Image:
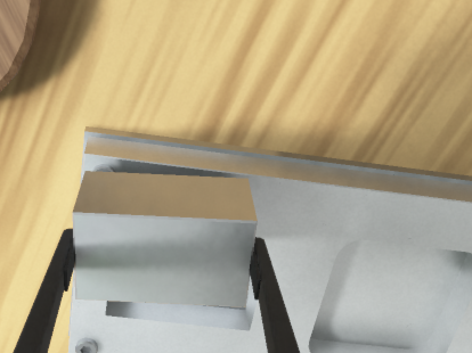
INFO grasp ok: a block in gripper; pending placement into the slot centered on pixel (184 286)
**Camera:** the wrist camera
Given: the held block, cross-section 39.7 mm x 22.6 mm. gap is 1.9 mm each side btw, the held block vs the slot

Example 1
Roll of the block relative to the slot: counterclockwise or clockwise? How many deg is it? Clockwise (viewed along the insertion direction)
counterclockwise, 5 deg
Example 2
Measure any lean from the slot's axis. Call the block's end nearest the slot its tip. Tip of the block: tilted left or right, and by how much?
Right by 2°
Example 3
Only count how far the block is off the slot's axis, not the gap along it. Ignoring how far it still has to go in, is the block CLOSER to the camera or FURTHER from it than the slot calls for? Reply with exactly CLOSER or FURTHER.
CLOSER
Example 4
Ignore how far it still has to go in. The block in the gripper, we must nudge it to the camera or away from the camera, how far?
Away from the camera, 27.7 mm.
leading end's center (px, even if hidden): x=164, y=215
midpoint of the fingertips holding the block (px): x=163, y=240
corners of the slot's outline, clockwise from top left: x=114, y=237, x=269, y=255, x=249, y=330, x=105, y=315
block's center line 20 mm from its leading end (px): x=163, y=255
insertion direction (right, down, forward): [-0.01, -0.52, 0.85]
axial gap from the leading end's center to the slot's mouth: 9.4 mm
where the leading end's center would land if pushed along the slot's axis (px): x=164, y=199
